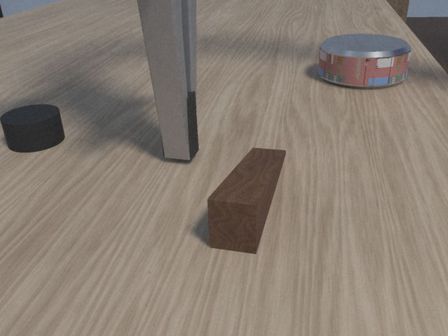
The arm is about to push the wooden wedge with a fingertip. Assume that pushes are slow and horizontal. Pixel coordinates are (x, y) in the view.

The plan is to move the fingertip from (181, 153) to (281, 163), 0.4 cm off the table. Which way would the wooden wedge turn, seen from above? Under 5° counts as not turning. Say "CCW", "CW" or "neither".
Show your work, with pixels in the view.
In the view, it goes mostly right.
The center of mass is at (249, 192). Projected to the push's height, it's at (249, 200).
The push's line passes above the center of mass.
Pushing right, above the center of mass, turns it clockwise.
Answer: CW
